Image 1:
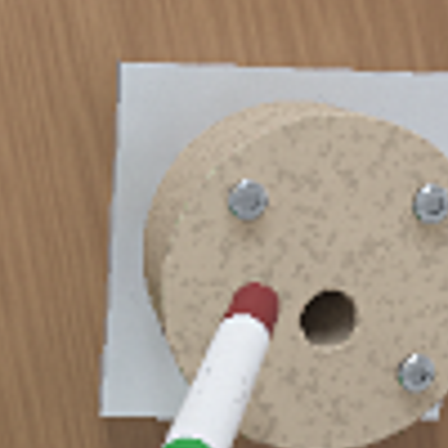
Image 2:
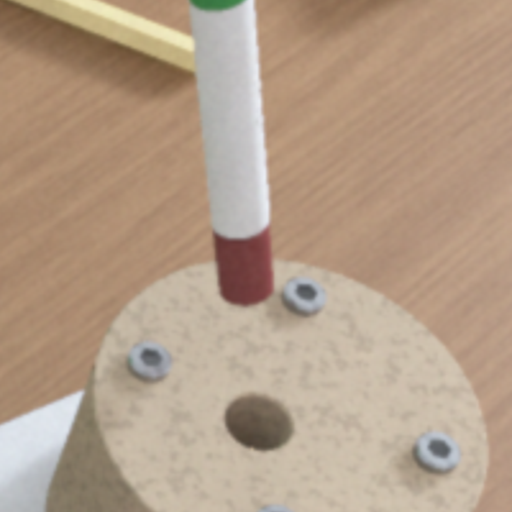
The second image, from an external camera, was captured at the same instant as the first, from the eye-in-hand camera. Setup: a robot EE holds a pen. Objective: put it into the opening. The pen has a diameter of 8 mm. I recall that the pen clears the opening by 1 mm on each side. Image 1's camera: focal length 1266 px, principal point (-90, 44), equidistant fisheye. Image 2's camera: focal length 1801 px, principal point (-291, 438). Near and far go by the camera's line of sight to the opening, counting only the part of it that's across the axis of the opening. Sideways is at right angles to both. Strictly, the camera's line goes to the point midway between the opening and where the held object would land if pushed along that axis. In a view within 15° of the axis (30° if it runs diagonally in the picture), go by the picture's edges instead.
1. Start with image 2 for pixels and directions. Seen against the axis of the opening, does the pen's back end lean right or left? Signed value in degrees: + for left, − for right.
+20.9
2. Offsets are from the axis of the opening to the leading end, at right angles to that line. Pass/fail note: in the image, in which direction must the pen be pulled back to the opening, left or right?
Right
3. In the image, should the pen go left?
No
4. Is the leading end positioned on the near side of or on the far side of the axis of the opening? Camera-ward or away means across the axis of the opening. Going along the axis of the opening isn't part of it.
far side
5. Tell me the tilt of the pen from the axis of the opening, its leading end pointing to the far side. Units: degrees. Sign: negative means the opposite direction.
-0.8
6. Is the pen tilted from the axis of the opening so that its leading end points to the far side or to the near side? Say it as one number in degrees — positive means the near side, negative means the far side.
+0.8
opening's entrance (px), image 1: (329, 320)
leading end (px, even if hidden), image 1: (256, 303)
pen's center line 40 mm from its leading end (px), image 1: (209, 418)
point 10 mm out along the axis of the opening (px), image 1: (343, 333)
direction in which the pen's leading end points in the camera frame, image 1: [0.40, -0.19, 0.90]
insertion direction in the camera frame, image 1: [0.10, -0.01, 1.00]
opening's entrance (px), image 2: (258, 421)
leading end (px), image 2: (246, 292)
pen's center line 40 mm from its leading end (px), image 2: (227, 75)
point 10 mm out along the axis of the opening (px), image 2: (278, 383)
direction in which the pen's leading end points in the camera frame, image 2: [0.27, 0.67, 0.69]
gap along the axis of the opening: 11 mm
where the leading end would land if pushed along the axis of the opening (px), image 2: (226, 337)
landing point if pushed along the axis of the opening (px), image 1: (245, 289)
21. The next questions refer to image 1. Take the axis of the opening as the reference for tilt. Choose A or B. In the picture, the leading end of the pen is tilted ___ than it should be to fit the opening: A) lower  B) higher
B
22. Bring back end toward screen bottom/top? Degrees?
Toward screen top, 10.1°
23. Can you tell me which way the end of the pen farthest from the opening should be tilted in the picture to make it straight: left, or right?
Right
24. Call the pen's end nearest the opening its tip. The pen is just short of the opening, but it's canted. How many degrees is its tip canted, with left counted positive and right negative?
-18.1°
